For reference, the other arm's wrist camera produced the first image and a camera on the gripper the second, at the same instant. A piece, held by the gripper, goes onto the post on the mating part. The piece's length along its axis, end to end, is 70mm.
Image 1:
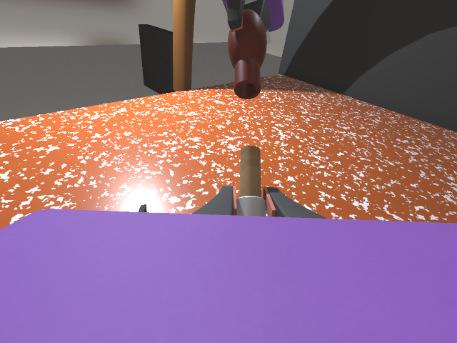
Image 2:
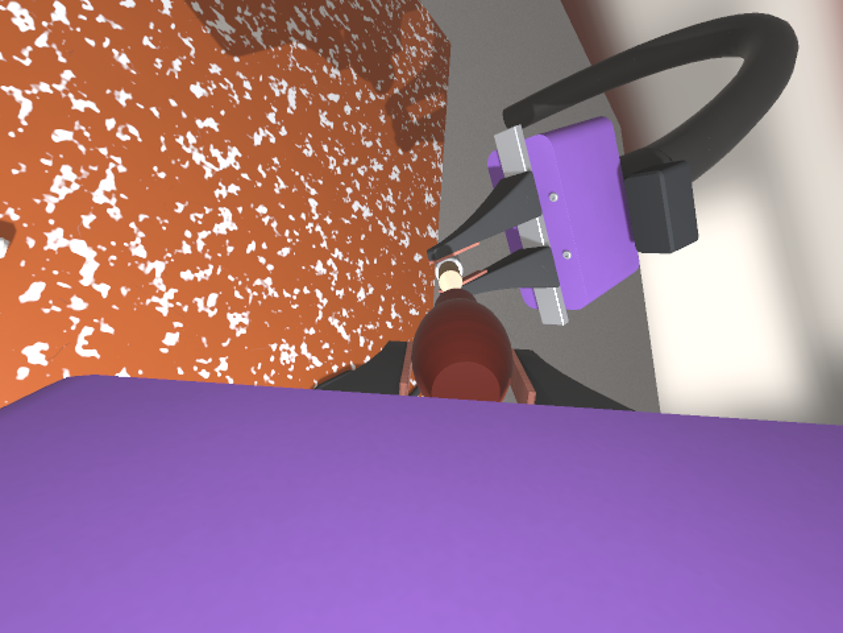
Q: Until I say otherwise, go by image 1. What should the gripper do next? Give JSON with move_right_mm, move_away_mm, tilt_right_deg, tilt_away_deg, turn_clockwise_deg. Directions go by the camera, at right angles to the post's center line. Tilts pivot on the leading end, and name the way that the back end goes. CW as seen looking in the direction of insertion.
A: {"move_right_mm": 1.7, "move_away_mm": 0.3, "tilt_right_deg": 0, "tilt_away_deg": -1, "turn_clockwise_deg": 0}
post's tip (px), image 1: (250, 150)
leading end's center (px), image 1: (247, 90)
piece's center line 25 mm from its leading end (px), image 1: (247, 62)
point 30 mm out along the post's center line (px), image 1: (250, 107)
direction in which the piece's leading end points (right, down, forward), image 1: [-0.03, 0.90, -0.43]
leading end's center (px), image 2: (456, 309)
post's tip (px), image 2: (450, 282)
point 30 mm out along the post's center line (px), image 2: (453, 297)
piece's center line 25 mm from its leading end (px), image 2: (458, 330)
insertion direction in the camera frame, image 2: [0.03, -0.27, 0.96]
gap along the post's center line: 43 mm
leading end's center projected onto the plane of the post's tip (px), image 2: (452, 285)
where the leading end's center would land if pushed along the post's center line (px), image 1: (247, 150)
